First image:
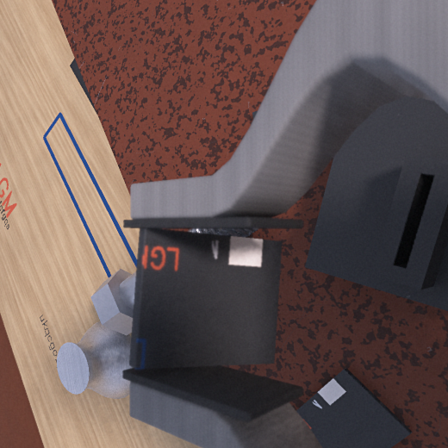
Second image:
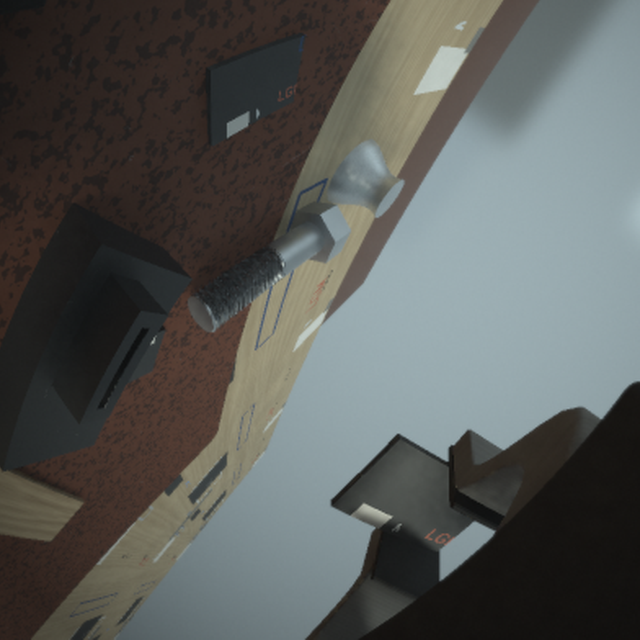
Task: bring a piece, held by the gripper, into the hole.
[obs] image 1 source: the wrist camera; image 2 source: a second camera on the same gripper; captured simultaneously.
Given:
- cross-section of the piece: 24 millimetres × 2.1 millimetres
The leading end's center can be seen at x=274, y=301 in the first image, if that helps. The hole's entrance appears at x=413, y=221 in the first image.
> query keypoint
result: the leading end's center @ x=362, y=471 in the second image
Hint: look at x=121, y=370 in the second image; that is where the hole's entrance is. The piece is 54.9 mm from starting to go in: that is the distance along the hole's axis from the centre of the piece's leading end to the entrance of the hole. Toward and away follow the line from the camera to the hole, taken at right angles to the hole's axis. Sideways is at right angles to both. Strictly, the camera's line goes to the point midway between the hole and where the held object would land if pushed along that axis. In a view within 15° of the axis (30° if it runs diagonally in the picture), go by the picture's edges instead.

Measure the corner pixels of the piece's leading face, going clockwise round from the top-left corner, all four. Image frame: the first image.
x=274, y=241, x=283, y=241, x=275, y=363, x=266, y=360
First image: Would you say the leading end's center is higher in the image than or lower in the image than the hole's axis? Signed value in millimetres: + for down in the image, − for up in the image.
15
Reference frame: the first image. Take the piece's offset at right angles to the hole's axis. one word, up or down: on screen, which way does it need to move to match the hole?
up
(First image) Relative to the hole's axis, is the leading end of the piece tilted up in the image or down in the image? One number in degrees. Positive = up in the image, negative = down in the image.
-7
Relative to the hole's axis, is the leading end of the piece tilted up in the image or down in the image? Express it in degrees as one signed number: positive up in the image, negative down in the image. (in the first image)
-7
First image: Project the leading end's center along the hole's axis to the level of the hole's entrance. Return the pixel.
x=371, y=282
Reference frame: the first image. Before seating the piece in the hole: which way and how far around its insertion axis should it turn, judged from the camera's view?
clockwise 13°
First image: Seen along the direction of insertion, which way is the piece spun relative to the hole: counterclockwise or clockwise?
It's spun counterclockwise.
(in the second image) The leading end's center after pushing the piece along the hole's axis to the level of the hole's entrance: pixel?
x=171, y=308
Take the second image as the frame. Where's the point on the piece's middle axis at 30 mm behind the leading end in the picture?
x=463, y=520
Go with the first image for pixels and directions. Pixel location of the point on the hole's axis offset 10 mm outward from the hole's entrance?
x=401, y=220
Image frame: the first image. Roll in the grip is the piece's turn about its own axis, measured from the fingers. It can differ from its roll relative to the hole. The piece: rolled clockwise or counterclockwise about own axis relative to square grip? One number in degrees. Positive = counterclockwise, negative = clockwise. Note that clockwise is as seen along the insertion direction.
-1
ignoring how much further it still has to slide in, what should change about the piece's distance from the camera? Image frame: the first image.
make it closer
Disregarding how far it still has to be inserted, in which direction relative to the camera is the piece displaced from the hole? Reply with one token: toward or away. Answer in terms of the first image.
away
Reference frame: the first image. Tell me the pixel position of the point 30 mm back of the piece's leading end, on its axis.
x=146, y=297
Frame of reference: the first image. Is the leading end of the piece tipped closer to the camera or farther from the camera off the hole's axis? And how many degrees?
closer, 15°
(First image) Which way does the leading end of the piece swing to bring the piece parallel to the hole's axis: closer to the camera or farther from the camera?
farther
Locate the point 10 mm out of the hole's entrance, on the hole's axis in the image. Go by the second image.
x=148, y=402
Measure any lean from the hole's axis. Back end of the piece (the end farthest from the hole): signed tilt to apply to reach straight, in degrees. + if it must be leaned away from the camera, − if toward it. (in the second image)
-15°
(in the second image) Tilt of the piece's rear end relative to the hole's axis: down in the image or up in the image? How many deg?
up, 7°
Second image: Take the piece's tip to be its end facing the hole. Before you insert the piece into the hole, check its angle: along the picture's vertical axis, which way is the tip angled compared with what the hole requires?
Down
